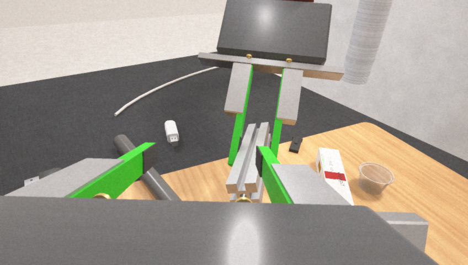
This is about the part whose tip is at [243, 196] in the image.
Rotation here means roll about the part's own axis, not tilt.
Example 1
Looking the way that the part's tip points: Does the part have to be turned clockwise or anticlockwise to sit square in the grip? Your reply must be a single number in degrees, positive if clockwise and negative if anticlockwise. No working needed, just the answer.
-16
